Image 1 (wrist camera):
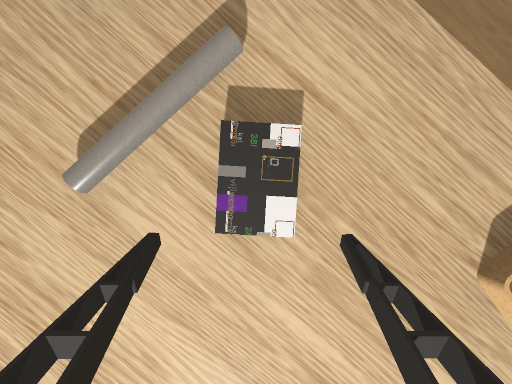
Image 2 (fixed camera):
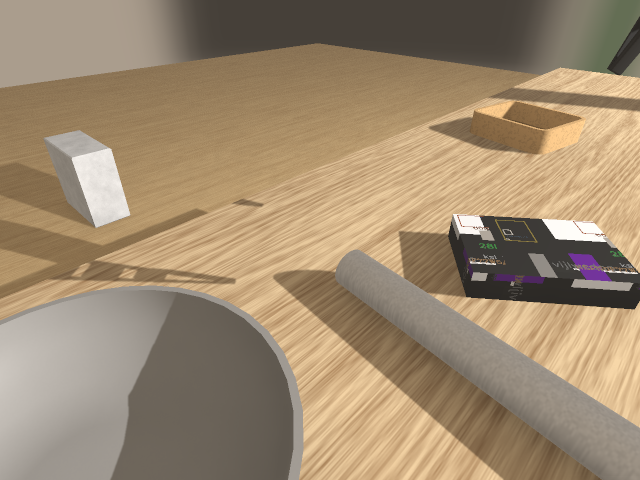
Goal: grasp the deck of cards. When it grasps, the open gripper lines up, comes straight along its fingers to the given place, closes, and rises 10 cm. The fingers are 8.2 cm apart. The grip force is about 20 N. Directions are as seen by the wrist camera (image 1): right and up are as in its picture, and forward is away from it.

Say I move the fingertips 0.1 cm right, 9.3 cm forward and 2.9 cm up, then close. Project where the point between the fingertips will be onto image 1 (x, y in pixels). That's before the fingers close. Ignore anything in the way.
[254, 182]

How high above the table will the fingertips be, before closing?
1.6 cm

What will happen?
It's held firmly, and lifts cleanly.

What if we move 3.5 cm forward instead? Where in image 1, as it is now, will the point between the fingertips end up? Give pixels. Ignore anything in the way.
[252, 228]

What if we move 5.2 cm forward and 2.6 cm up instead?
[252, 185]

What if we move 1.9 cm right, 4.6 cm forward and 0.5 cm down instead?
[282, 234]

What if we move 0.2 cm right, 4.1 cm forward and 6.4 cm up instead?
[255, 123]
